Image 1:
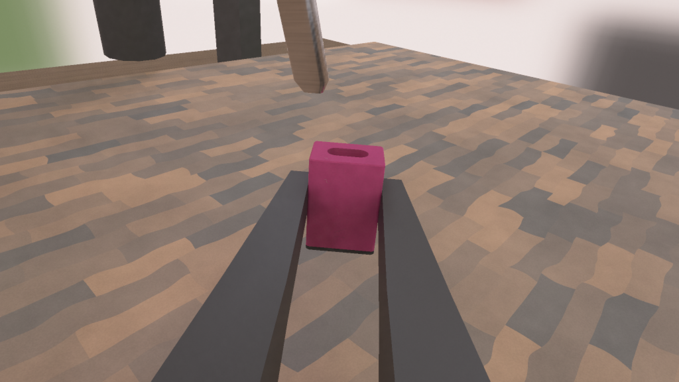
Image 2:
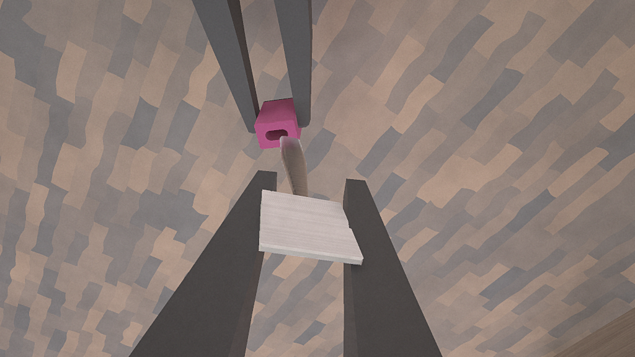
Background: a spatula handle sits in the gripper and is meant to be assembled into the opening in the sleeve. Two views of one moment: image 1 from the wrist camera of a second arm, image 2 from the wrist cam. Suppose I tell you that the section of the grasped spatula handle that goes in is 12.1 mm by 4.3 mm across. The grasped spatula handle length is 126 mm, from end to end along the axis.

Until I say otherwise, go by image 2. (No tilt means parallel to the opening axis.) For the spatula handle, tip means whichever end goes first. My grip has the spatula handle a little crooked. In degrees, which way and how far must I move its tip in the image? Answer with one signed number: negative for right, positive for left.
-5.5°
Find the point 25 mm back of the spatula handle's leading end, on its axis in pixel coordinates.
(292, 151)
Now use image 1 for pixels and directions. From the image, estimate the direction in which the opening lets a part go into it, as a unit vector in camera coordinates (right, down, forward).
[-0.07, 0.88, 0.46]
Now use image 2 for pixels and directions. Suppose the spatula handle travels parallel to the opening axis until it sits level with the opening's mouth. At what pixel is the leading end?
(293, 121)
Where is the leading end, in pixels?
(289, 139)
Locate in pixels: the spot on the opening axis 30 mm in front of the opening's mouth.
(269, 159)
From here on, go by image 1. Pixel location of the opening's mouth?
(348, 152)
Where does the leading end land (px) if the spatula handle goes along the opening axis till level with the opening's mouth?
(310, 158)
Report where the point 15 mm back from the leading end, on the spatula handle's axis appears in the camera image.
(304, 44)
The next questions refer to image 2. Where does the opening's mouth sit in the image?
(276, 135)
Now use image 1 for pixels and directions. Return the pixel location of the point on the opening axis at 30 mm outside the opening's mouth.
(355, 68)
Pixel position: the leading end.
(313, 91)
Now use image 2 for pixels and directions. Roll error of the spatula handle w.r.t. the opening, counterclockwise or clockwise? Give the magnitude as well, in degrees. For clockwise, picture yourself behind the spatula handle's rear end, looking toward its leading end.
22.8° clockwise
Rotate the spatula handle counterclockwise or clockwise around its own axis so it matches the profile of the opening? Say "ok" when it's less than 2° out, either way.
counterclockwise
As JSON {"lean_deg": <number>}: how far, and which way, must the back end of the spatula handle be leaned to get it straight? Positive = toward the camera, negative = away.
{"lean_deg": -15.3}
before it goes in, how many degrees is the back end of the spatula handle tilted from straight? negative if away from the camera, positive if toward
+15.3°
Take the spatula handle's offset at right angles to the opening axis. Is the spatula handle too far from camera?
No
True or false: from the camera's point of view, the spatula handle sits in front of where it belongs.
True
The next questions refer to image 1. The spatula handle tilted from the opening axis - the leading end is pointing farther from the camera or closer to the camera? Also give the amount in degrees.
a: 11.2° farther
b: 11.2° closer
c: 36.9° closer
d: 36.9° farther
a
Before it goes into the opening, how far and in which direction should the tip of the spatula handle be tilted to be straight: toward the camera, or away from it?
11.2° toward the camera
